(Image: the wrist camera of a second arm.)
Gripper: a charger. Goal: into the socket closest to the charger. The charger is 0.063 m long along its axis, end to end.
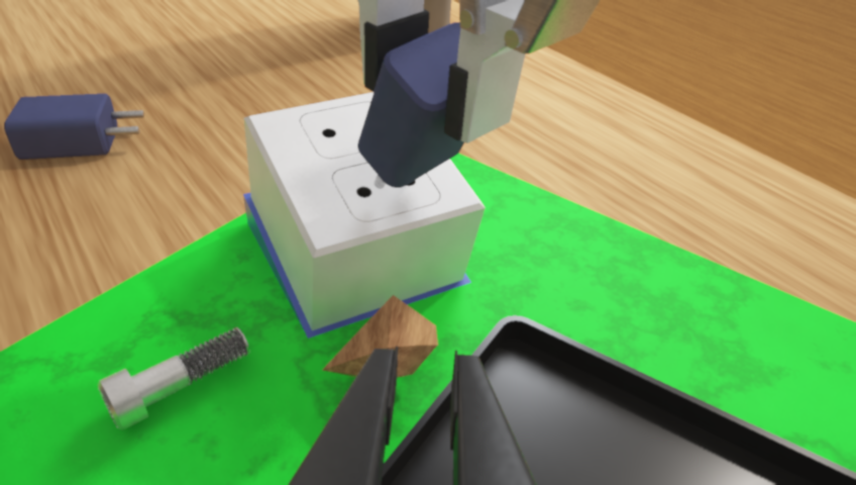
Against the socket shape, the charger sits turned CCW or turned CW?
CCW

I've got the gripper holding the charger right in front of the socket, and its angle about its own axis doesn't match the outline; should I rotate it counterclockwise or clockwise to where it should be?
Rotate it 16.1° clockwise.

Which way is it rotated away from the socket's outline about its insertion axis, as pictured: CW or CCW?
CCW

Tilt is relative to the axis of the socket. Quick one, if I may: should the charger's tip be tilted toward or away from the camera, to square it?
Toward

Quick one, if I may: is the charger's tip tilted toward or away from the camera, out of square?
Away

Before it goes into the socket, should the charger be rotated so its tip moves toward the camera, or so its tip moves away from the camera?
It should be rotated so its tip moves toward the camera.

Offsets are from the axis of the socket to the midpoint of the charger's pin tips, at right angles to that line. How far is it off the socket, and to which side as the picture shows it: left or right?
3.8 mm to the right

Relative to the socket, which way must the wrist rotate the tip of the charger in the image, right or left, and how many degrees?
Right, 8.6 degrees

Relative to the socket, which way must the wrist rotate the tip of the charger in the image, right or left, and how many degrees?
Right, 8.6 degrees
